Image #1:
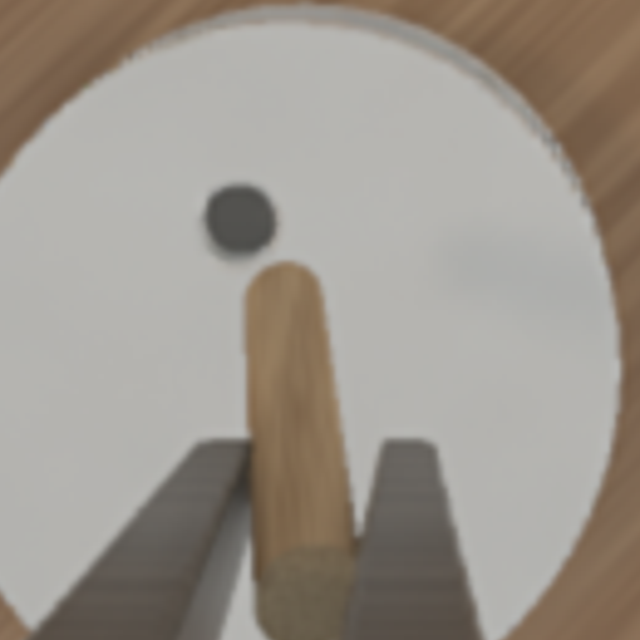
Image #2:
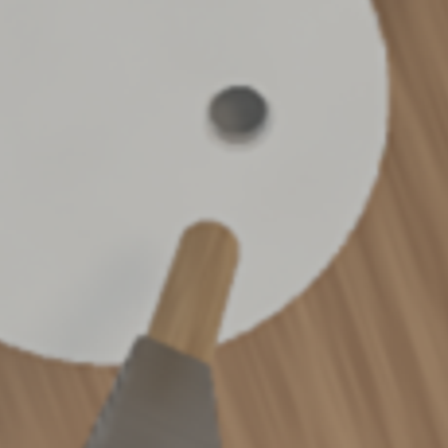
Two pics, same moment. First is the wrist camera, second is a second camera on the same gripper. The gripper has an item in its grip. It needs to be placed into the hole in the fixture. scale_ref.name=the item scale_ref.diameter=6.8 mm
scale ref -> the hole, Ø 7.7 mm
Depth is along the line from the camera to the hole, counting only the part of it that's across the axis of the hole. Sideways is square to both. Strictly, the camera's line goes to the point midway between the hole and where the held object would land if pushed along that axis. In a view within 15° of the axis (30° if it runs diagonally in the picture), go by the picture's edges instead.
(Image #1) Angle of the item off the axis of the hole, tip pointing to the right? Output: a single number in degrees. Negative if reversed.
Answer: -11.2

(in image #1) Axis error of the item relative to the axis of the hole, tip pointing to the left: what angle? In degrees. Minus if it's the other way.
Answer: +11.2

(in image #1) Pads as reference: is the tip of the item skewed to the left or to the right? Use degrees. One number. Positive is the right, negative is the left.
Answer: -11.1

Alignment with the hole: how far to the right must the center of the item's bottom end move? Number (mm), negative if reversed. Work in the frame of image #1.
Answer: -6.8

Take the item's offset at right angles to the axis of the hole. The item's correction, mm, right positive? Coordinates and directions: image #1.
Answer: -6.8 mm

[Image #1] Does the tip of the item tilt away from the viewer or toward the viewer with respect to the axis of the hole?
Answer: Toward
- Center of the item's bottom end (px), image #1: [283, 300]
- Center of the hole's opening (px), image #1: [237, 225]
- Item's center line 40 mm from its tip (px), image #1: [307, 573]
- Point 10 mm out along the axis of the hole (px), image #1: [220, 255]
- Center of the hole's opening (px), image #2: [238, 117]
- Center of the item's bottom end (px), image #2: [209, 249]
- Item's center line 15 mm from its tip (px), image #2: [182, 334]
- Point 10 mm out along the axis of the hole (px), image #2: [239, 148]
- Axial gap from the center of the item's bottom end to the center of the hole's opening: 21.7 mm
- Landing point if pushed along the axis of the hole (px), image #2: [210, 167]
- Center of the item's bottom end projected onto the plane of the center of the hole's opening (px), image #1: [311, 230]
